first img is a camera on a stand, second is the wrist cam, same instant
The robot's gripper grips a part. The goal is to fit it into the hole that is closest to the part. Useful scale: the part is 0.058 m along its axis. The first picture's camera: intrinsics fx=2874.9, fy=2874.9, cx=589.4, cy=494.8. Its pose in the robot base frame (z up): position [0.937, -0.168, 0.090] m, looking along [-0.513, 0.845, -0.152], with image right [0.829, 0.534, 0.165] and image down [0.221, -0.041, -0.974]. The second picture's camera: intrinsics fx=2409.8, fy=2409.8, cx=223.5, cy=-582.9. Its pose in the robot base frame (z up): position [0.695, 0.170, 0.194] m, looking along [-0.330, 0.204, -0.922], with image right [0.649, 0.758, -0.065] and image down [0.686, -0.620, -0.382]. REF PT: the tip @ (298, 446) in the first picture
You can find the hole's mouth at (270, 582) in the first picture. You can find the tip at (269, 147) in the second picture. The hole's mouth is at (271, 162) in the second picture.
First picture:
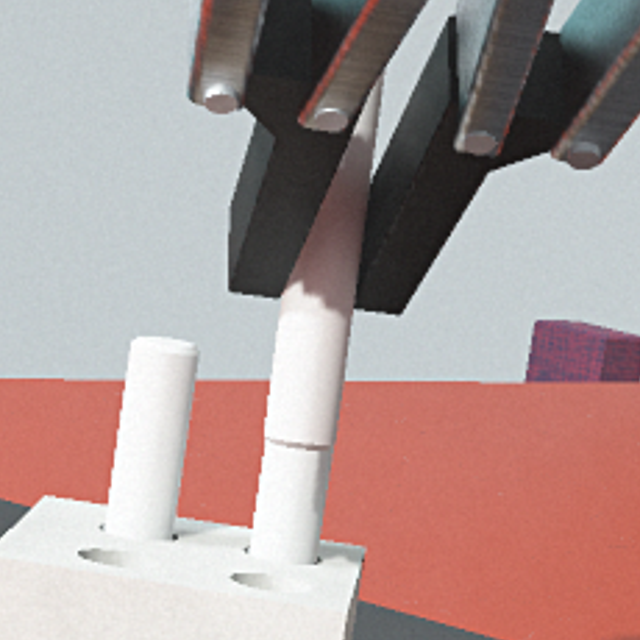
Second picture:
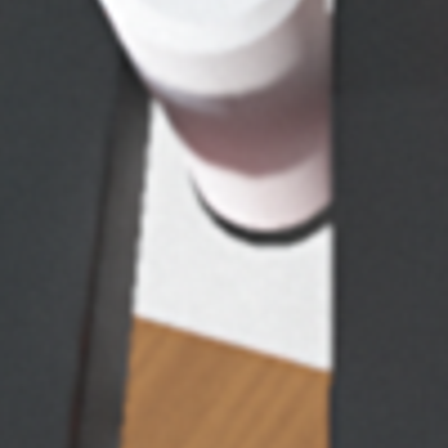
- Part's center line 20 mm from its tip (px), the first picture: (316, 314)
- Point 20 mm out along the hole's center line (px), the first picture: (290, 454)
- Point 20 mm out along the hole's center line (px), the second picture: (257, 134)
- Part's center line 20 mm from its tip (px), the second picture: (251, 90)
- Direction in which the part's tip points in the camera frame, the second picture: [0.07, 0.44, 0.89]
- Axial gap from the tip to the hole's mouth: 21 mm
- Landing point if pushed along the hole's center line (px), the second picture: (282, 176)
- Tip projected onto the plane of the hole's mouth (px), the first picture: (277, 584)

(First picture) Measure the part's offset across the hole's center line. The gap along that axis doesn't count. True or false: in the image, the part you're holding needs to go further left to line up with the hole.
True

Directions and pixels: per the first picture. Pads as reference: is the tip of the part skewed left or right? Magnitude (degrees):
0.4° right

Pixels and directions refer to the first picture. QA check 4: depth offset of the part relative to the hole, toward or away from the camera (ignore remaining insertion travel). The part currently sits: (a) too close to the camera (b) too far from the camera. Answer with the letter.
a

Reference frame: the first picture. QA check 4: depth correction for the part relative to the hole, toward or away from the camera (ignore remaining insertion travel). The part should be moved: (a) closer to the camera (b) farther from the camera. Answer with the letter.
b

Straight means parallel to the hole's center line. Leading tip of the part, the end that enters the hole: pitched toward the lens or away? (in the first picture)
Toward the lens

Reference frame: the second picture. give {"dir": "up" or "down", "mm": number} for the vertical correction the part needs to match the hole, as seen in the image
{"dir": "up", "mm": 1}

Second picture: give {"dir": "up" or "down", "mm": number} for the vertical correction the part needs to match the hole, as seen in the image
{"dir": "up", "mm": 1}
